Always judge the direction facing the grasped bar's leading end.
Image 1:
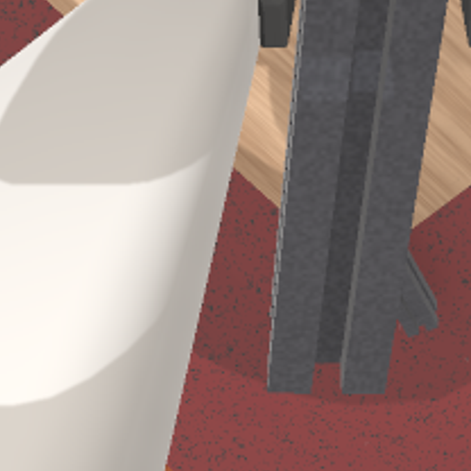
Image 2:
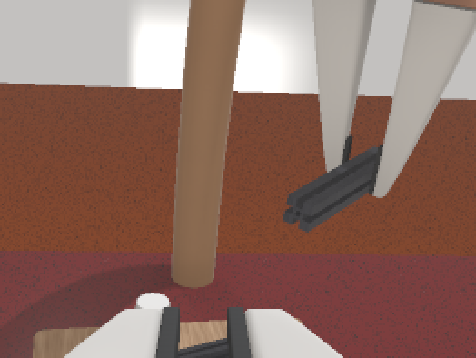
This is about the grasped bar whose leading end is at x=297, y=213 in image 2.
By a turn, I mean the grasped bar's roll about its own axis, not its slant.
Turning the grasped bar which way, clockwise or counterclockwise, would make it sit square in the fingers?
Counterclockwise
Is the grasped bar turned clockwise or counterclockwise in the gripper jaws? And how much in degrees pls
Clockwise, 5°
